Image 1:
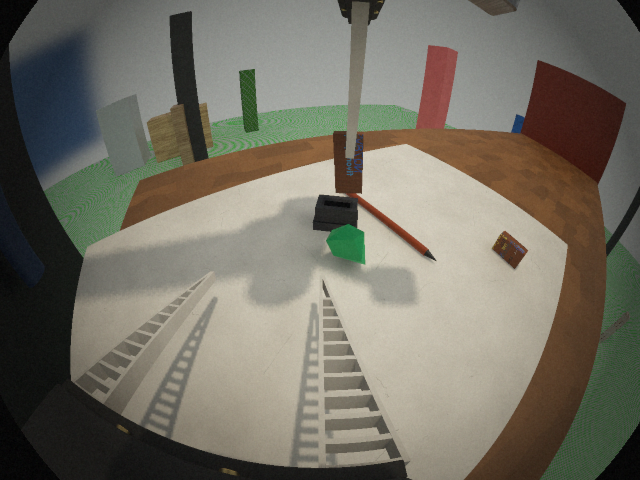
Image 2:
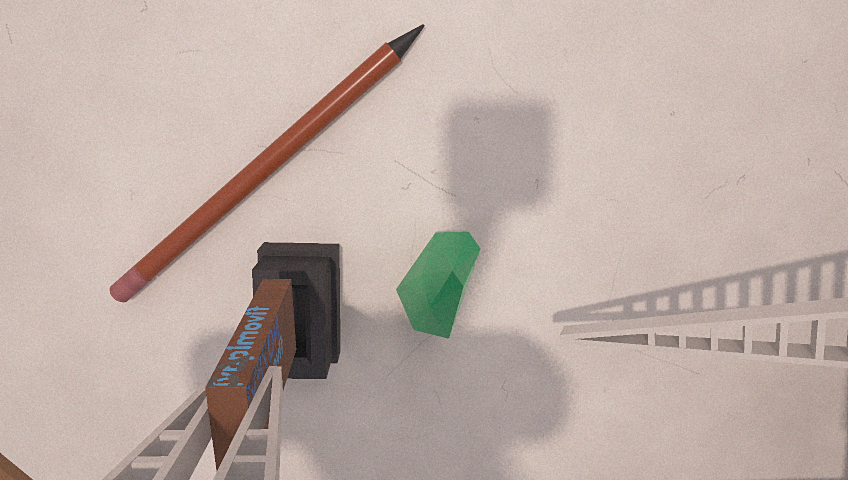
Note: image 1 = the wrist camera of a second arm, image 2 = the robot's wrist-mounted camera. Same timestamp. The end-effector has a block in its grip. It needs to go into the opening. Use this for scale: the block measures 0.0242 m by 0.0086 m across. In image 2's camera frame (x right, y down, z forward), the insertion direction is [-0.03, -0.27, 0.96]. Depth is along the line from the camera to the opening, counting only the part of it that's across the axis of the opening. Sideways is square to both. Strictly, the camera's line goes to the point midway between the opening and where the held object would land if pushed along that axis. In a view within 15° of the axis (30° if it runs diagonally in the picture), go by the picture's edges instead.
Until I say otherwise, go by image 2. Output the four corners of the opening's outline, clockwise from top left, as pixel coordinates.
(274, 290), (303, 290), (305, 360), (277, 359)
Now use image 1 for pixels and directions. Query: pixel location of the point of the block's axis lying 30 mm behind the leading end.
(348, 161)
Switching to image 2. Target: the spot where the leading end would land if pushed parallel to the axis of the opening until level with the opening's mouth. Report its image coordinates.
(288, 298)
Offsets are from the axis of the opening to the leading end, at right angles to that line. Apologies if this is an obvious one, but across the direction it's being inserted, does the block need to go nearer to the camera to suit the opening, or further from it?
further
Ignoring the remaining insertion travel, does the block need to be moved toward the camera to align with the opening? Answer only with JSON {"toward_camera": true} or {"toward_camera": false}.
{"toward_camera": false}
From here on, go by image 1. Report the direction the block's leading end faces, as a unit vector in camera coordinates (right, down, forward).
[0.05, 0.76, 0.65]
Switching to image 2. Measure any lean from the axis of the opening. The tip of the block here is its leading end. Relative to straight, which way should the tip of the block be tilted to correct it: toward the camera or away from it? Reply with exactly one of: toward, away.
away
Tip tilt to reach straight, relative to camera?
4° away from the camera.
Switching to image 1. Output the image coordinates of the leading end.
(348, 191)
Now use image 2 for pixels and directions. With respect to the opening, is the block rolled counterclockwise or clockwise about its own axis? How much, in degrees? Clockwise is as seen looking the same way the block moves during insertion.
counterclockwise, 1°
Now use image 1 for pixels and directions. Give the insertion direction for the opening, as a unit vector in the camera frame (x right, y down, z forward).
[-0.03, 0.76, 0.65]
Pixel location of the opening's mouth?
(337, 202)
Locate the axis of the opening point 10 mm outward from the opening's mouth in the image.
(337, 193)
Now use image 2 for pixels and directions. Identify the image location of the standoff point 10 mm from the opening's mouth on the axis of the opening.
(284, 338)
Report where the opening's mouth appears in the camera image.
(290, 325)
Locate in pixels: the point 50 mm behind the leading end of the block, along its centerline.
(238, 416)
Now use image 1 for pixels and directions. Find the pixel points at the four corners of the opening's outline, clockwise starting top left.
(325, 198), (350, 201), (350, 206), (323, 204)
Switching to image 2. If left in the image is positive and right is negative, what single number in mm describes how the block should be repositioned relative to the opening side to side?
-4.5 mm
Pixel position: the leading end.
(279, 315)
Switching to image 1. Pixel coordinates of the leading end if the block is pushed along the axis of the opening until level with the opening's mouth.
(347, 203)
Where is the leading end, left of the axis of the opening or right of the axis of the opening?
right
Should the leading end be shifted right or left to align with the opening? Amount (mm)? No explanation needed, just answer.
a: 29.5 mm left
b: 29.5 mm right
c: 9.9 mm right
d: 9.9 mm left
d
